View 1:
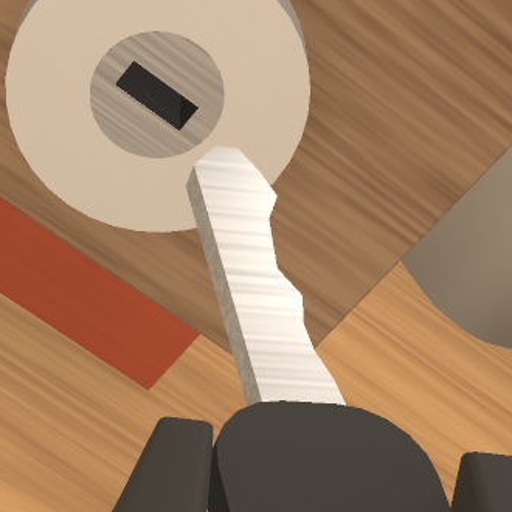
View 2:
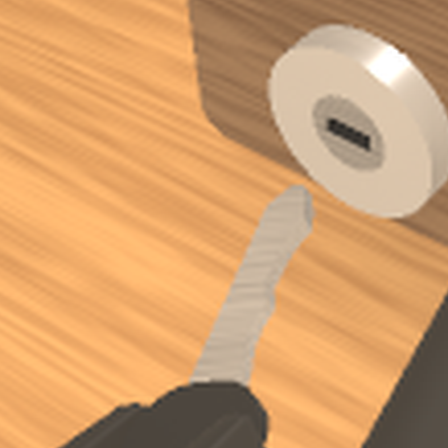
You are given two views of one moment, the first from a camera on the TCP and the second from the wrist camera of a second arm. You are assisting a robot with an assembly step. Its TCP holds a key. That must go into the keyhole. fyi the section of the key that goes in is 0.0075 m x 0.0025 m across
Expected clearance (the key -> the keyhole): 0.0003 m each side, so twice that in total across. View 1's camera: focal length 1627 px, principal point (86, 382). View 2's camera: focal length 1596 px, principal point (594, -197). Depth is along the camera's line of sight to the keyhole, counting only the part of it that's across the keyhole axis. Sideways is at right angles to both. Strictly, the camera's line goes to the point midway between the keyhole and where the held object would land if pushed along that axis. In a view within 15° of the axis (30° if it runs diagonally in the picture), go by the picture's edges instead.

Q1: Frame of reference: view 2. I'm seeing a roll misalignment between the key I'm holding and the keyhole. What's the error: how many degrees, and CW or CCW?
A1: 22° CCW
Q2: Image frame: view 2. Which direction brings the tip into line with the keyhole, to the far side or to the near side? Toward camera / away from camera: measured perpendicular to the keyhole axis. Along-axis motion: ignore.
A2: Far side
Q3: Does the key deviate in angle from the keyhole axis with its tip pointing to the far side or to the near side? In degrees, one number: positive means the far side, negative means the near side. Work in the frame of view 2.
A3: +7
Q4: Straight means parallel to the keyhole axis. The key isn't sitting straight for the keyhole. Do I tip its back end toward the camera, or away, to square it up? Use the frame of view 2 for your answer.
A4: Away
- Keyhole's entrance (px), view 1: (156, 96)
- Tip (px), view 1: (222, 157)
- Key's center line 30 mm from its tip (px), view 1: (298, 407)
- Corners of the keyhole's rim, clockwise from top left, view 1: (133, 60), (198, 107), (179, 131), (114, 84)
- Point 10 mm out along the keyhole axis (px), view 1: (153, 136)
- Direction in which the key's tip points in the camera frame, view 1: [-0.15, -0.75, 0.65]
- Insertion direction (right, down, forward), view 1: [0.07, -0.53, 0.84]
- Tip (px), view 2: (301, 191)
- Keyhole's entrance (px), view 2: (348, 133)
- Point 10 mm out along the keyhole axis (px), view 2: (305, 174)
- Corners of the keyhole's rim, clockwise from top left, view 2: (326, 115), (370, 136), (371, 152), (327, 131)
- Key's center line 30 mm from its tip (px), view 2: (219, 382)
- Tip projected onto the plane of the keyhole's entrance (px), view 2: (372, 123)
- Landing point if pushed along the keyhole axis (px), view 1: (221, 90)
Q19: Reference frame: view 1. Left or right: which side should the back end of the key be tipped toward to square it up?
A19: Left
